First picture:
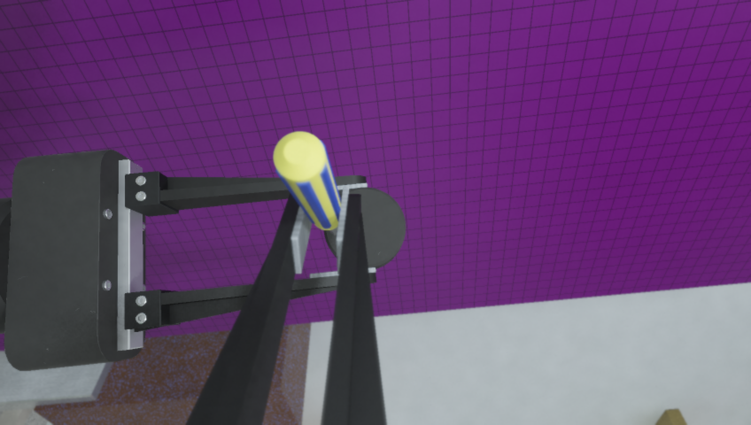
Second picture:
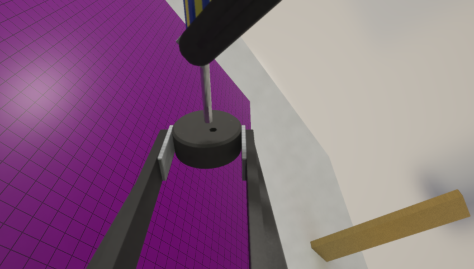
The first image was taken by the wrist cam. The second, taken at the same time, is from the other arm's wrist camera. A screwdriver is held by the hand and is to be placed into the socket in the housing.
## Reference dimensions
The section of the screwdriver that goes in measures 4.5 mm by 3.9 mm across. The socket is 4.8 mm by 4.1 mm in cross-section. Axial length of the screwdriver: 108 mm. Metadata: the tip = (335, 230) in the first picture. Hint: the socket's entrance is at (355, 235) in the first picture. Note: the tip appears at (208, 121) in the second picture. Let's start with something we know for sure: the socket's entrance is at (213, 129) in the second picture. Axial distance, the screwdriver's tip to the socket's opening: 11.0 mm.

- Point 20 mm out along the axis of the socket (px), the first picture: (354, 228)
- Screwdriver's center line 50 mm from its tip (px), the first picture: (323, 206)
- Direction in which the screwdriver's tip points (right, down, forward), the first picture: [-0.01, 0.19, 0.98]
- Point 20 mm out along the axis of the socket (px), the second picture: (211, 98)
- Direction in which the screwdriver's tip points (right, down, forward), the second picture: [0.00, 0.82, 0.57]
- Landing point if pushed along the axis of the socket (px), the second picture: (209, 138)
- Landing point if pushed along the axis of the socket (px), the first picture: (336, 234)
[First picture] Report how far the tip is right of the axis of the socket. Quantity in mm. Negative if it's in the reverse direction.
-9.4
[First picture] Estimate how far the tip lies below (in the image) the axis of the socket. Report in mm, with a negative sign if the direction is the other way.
-0.4
